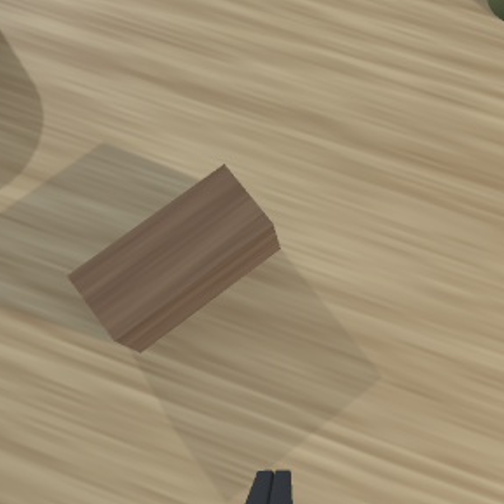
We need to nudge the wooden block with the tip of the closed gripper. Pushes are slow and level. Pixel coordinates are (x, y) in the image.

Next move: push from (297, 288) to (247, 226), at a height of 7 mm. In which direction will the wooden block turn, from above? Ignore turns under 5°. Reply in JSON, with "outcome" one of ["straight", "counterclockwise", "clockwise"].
{"outcome": "counterclockwise"}
